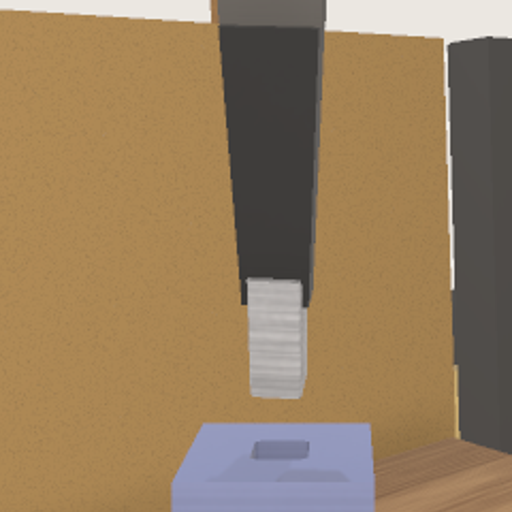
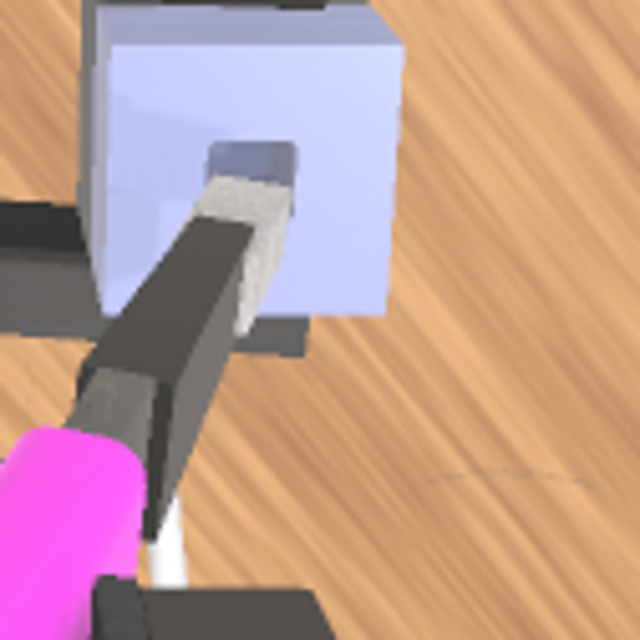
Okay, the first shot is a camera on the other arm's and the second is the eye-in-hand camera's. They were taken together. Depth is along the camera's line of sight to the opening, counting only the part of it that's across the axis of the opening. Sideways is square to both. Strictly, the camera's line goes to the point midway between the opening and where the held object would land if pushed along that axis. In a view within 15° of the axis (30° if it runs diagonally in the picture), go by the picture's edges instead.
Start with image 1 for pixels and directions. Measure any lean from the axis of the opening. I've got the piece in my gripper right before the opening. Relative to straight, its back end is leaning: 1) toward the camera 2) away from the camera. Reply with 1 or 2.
1

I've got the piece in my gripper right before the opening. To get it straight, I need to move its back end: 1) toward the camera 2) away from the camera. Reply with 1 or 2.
2

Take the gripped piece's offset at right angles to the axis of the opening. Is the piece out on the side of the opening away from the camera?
No
